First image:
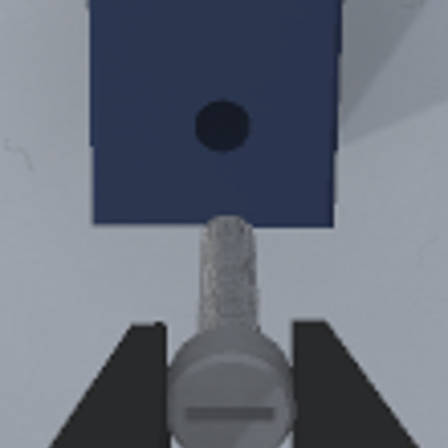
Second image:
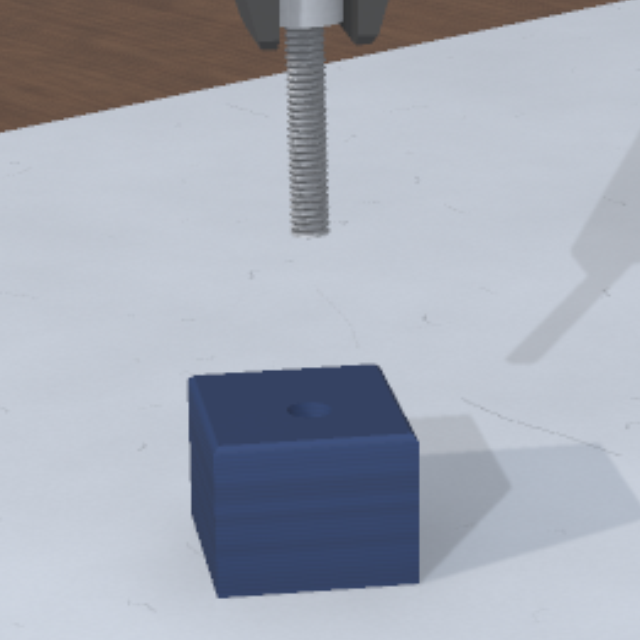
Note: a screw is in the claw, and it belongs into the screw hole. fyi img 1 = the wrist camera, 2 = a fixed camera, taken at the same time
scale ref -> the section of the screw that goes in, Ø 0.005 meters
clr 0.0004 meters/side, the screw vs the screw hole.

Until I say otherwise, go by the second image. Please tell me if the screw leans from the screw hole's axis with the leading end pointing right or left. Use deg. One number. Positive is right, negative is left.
0
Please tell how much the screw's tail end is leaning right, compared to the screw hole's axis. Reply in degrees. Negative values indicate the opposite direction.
0
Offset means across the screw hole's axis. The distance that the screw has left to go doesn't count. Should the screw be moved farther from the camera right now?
Yes
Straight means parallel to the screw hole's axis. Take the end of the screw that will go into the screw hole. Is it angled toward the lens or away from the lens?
Toward the lens
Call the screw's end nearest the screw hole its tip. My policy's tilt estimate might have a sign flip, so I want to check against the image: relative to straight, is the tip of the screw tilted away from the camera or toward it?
The tip is tilted toward the camera.
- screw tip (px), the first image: (227, 239)
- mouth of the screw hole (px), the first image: (222, 126)
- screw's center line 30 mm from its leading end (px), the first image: (230, 404)
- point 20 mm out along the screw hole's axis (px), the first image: (223, 210)
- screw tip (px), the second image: (309, 233)
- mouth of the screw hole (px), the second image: (309, 409)
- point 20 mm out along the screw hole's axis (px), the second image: (306, 256)
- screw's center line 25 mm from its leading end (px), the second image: (304, 32)
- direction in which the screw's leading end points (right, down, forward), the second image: [0.03, 0.96, 0.27]
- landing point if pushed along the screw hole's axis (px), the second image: (313, 413)
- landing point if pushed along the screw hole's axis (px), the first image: (225, 137)
